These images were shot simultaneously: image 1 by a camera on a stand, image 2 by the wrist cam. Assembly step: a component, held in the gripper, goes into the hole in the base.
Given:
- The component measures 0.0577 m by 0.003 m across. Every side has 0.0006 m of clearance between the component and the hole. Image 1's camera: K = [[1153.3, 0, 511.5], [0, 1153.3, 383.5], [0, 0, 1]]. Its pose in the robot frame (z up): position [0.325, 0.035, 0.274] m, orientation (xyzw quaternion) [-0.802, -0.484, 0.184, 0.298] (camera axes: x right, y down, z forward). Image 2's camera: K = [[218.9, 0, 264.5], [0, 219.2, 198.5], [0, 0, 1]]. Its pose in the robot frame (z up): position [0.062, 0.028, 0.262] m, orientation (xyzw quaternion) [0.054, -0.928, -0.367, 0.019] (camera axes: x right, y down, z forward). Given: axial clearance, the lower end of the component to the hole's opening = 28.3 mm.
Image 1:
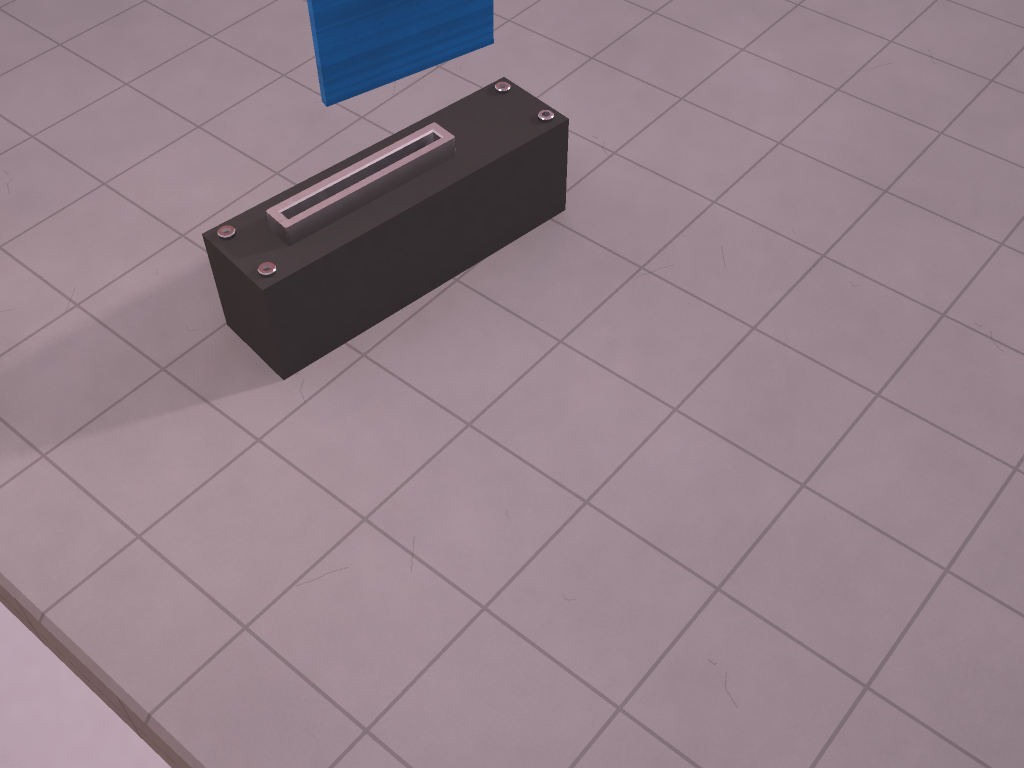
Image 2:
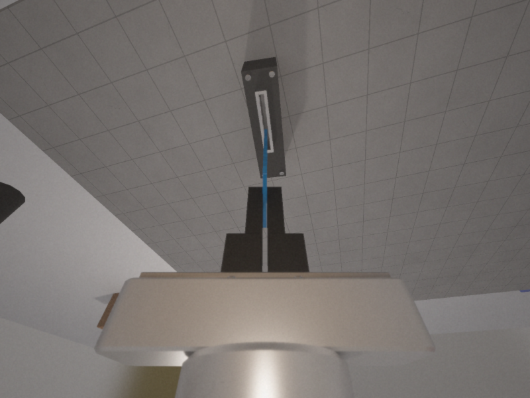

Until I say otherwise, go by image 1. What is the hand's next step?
Turn the component 8 degrees anticlockwise, as seen from its rear end. Move the component 1.7 cm to the left and 0.9 cm toward the viewer. Then push it straight in.
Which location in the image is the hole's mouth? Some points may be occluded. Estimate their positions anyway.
[363, 172]
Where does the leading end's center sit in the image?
[410, 72]
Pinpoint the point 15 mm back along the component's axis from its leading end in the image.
[406, 27]
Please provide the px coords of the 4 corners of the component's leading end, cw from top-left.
[322, 102], [488, 39], [493, 43], [326, 107]
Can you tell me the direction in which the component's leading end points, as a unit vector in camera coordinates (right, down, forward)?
[0.00, 0.65, 0.76]
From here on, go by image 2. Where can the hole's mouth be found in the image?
[265, 125]
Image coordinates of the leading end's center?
[265, 156]
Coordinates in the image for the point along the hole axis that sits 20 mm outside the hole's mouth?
[265, 134]
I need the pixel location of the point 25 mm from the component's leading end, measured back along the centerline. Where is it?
[265, 171]
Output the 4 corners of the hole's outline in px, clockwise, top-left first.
[258, 95], [263, 94], [270, 150], [266, 150]
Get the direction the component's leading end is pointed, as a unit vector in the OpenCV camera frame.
[0.01, -0.69, 0.73]
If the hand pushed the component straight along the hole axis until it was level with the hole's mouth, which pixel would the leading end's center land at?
[265, 142]
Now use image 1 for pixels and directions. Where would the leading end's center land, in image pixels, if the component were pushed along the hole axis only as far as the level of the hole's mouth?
[416, 149]
